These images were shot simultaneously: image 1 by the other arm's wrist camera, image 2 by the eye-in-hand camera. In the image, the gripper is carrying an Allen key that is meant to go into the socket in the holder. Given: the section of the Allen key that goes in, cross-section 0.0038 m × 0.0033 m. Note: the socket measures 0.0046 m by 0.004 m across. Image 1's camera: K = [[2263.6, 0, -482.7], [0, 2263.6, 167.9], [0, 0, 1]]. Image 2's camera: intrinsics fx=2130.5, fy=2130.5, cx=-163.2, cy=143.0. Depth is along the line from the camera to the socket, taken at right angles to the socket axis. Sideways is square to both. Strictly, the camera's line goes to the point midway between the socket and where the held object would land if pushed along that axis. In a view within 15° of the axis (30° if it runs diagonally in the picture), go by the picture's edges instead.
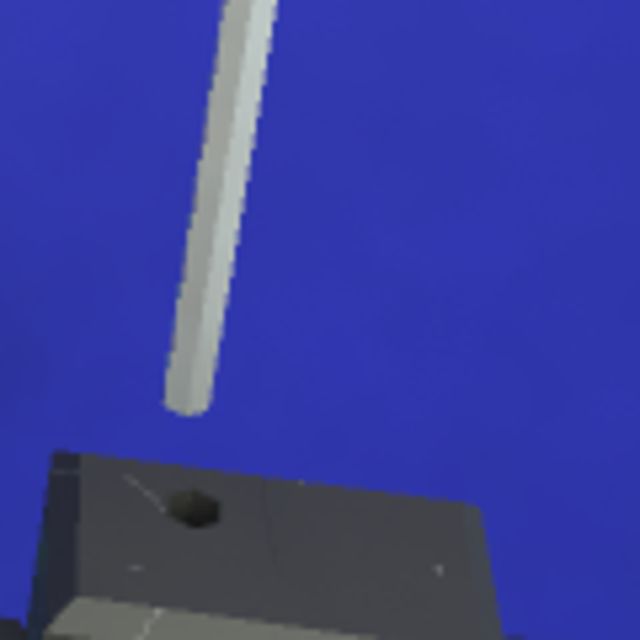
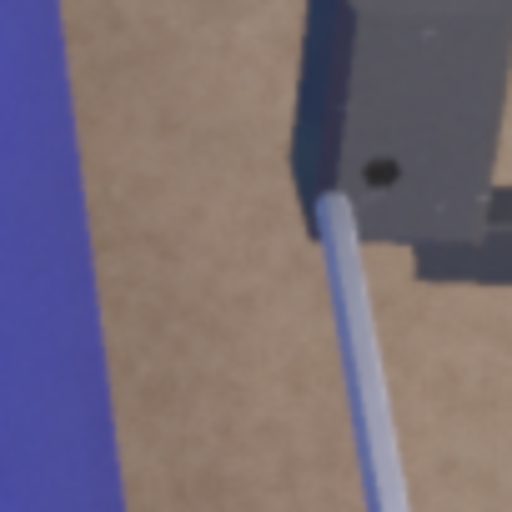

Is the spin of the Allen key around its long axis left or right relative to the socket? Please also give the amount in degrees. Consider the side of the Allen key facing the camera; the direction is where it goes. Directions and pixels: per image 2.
Hard to tell from this view: probably between 7 degrees left and 25 degrees right. A closer look or another angle would help.

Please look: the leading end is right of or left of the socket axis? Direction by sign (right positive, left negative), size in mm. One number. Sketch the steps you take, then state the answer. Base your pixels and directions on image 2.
Leading end at (332, 204), socket at (380, 173)
Gap along the axis ≈ 5.3 mm
Pushed straight in, it lands at (326, 181)
Its miss has a component of 54.7 px left
Scale that way ≈ 9.04 px/mm
Offset = 54.7 / 9.04 = 6.1 mm
=> -6.1

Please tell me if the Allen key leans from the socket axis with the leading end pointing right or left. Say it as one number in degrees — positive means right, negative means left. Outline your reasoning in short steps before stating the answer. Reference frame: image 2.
Leading end at (332, 204)
50 mm back along its center line: (383, 484)
If it were straight, that would be at (409, 477)
The difference has a component of 27.2 px left
At about 11.22 px/mm, that's 27.2 / 11.22 = 2.4 mm
Its tail end leans asin(2.4 / 50) = 3° that way, so its leading end points right
=> 3

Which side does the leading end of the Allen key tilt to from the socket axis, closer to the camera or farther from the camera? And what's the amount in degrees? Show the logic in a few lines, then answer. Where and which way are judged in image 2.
If it were straight, the Allen key would be seen about 31° from end-on
It's seen about 31° from end-on
Its tail end leans 31 - 31 = 0°
=> 0 degrees
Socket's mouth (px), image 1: (193, 508)
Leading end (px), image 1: (185, 403)
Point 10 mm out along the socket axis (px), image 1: (214, 408)
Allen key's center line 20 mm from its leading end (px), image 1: (220, 183)
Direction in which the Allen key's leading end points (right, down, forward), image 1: [0.03, 0.85, 0.53]
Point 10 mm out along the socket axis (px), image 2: (395, 217)
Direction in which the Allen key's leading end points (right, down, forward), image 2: [0.11, -0.49, 0.87]
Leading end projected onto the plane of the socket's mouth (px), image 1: (175, 454)
